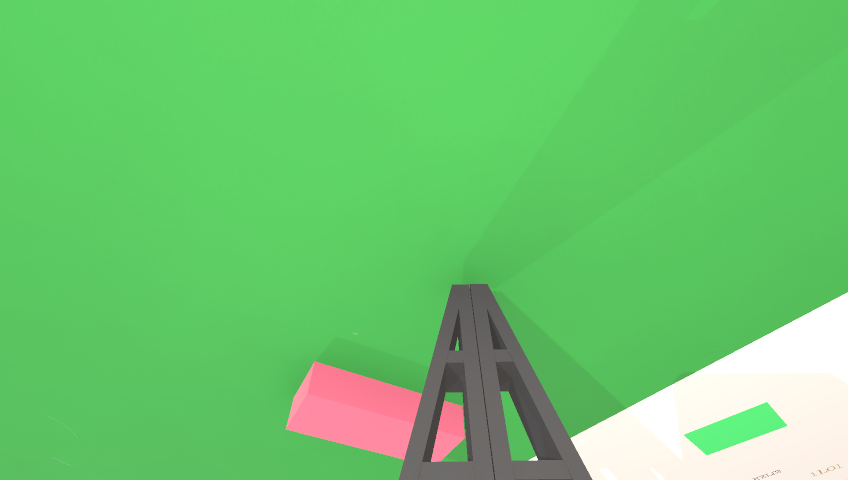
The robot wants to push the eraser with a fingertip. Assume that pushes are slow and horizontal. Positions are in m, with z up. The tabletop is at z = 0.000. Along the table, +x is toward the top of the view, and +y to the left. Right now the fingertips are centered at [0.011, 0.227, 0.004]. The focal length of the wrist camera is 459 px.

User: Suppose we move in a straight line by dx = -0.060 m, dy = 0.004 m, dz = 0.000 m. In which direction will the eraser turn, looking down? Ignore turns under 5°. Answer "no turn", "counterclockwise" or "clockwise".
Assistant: clockwise

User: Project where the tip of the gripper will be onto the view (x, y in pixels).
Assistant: [446, 428]

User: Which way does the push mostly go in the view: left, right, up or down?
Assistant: down

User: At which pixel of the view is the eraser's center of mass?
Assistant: [377, 417]

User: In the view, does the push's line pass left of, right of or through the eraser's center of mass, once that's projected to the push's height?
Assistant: Right of it
